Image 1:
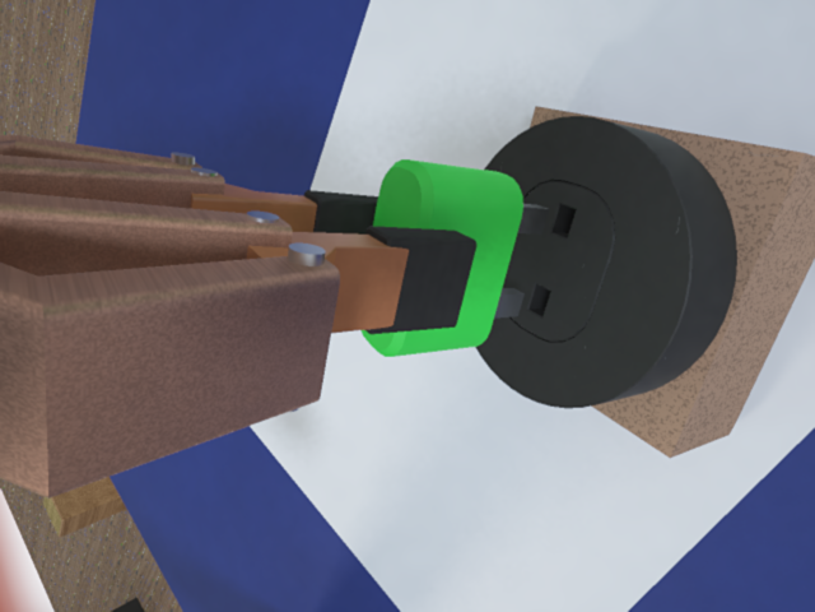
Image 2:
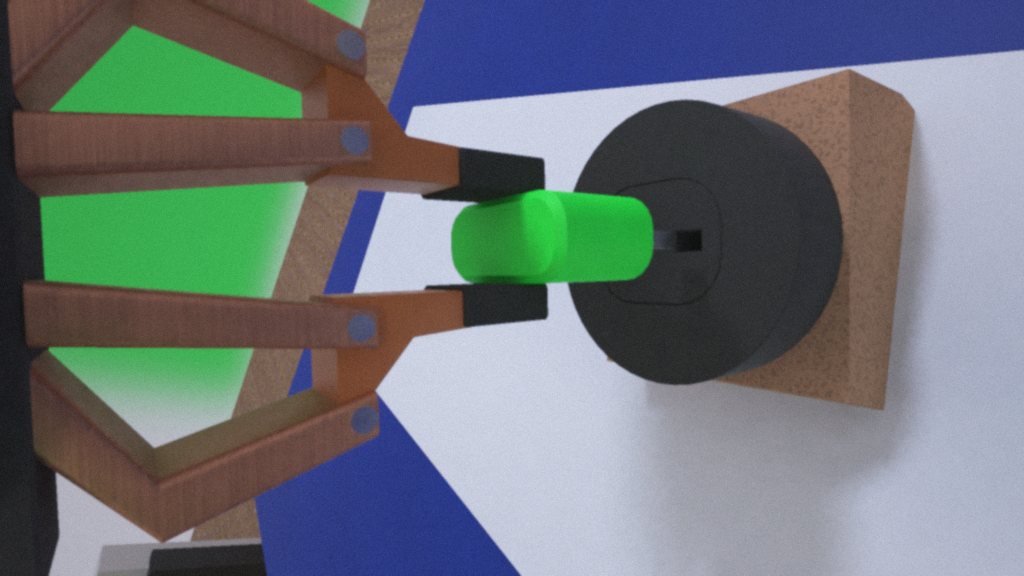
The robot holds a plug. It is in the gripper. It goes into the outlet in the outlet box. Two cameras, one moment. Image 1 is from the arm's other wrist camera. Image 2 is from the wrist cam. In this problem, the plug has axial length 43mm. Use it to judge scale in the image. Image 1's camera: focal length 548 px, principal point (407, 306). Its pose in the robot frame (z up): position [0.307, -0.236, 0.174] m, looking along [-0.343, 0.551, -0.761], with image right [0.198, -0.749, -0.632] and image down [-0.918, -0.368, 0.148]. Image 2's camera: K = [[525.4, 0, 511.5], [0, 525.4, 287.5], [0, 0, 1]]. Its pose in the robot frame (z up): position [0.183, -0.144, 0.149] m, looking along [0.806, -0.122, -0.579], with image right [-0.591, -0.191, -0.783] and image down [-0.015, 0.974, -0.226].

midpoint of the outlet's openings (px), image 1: (550, 261)
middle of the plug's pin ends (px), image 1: (528, 262)
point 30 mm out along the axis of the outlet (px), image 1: (465, 261)
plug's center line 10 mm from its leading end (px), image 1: (500, 261)
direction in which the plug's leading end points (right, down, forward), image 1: [0.81, -0.05, 0.59]
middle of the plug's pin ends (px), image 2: (631, 242)
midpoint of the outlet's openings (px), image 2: (652, 243)
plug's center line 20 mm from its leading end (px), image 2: (575, 242)
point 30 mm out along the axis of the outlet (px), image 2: (571, 242)
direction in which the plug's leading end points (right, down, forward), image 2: [0.81, -0.04, 0.59]
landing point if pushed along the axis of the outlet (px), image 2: (652, 243)
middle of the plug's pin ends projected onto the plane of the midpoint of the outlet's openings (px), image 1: (550, 262)
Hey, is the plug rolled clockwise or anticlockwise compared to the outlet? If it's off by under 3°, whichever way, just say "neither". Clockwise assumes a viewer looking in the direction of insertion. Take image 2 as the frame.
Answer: neither
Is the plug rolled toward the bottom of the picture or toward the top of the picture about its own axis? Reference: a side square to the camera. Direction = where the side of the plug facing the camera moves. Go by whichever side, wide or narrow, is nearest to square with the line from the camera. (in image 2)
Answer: up
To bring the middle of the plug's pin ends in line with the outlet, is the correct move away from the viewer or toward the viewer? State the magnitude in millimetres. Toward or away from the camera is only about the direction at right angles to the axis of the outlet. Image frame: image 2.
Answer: 0 mm
